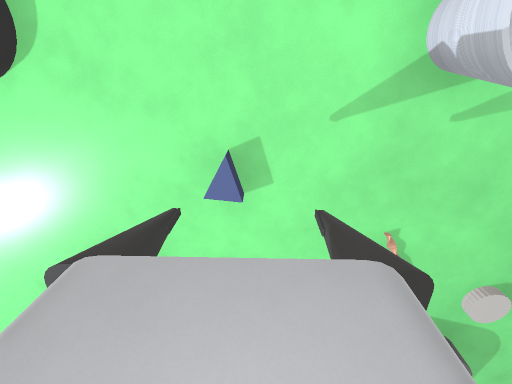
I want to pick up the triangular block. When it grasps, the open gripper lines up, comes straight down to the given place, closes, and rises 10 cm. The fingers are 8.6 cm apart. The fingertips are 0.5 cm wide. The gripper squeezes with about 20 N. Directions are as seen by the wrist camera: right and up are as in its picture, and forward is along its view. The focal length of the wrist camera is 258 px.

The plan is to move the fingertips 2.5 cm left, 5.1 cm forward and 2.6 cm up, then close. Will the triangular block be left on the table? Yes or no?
Yes

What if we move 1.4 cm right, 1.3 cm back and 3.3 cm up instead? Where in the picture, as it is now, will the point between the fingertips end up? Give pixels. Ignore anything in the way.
(269, 157)

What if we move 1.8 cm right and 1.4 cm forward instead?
(274, 210)
